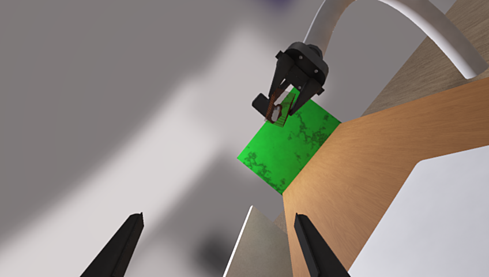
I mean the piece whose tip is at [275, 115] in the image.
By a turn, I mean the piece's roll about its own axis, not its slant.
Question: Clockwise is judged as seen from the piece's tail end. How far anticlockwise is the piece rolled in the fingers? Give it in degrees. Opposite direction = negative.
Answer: -24
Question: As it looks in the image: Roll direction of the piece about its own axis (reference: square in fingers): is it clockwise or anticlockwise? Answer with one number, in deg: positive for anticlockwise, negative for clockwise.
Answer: 24
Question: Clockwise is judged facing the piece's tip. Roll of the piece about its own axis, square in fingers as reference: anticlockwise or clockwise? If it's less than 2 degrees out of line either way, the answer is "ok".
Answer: anticlockwise
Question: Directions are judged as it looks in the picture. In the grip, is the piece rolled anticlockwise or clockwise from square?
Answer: anticlockwise
